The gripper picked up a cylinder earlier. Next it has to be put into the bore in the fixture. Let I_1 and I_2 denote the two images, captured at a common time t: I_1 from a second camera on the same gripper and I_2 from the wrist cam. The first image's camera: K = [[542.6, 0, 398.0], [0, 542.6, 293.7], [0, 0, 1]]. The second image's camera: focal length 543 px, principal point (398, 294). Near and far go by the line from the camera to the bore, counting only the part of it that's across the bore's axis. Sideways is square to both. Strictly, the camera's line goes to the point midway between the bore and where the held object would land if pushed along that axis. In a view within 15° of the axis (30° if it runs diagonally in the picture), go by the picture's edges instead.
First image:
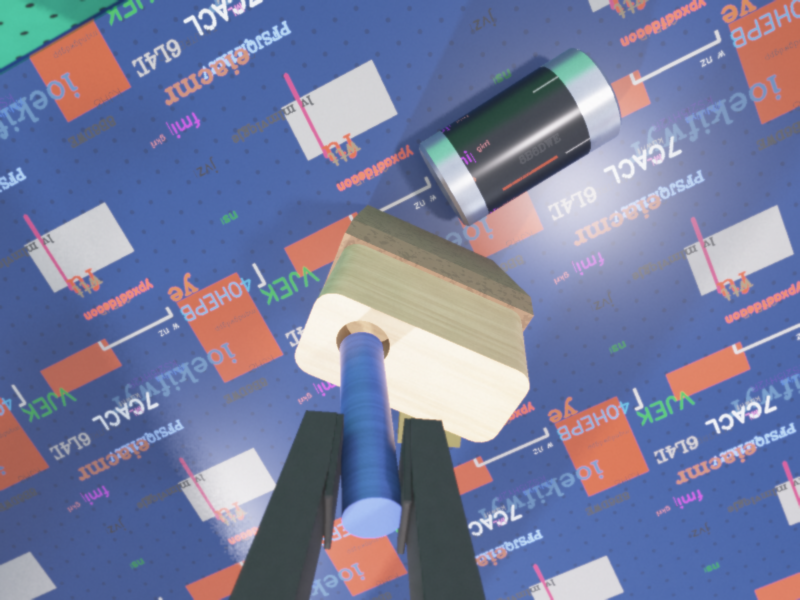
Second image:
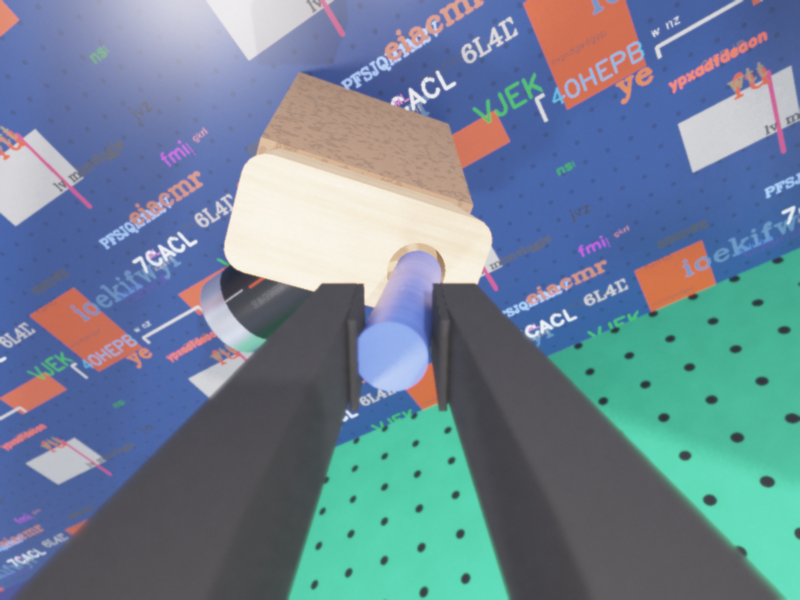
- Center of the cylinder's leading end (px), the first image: (361, 349)
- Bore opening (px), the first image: (362, 344)
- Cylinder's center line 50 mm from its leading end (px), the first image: (369, 463)
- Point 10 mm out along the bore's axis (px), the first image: (357, 361)
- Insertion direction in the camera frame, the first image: [0.13, -0.49, 0.86]
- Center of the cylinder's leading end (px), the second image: (417, 273)
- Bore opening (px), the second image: (416, 272)
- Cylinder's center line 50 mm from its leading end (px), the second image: (400, 328)
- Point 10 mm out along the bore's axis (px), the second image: (421, 280)
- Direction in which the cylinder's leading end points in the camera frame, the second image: [0.11, -0.28, 0.95]
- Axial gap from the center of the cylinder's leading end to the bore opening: 3 mm
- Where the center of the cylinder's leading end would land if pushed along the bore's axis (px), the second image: (416, 271)
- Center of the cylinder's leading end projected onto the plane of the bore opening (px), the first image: (362, 344)
